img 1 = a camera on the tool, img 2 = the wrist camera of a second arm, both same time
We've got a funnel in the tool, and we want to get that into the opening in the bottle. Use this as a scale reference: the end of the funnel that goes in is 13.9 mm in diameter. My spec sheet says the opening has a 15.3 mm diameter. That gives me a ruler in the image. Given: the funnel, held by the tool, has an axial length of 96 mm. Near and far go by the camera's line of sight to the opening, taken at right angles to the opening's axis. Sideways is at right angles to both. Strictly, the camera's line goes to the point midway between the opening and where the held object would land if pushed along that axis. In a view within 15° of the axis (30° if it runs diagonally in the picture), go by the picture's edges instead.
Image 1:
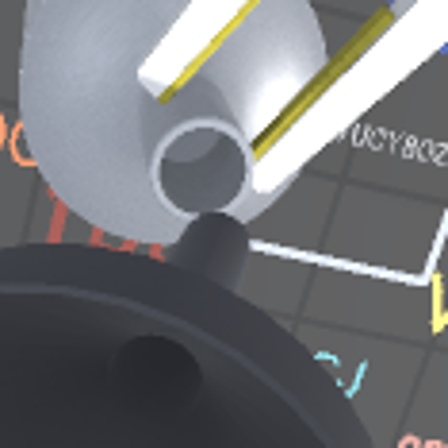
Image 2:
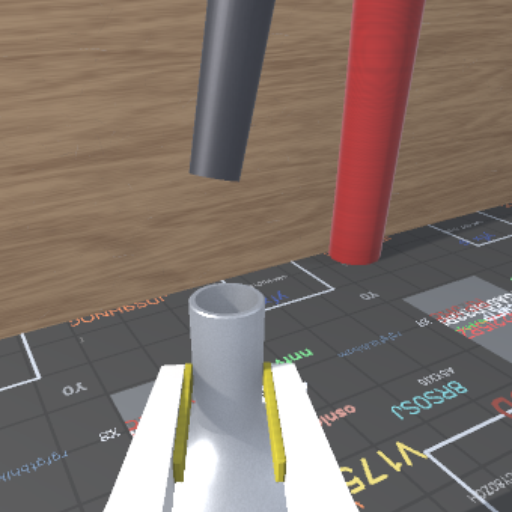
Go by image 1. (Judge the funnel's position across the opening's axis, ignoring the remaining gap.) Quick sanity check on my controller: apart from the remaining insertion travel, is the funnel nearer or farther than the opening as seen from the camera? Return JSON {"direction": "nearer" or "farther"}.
{"direction": "farther"}
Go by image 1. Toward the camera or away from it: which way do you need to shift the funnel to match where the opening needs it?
Toward
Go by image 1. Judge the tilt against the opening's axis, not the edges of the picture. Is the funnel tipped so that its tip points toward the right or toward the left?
Its tip points toward the right.
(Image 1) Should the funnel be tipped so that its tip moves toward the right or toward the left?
Its tip should move toward the left.
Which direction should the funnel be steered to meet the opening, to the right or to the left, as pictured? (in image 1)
It should be steered to the right.
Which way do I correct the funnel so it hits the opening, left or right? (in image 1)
right
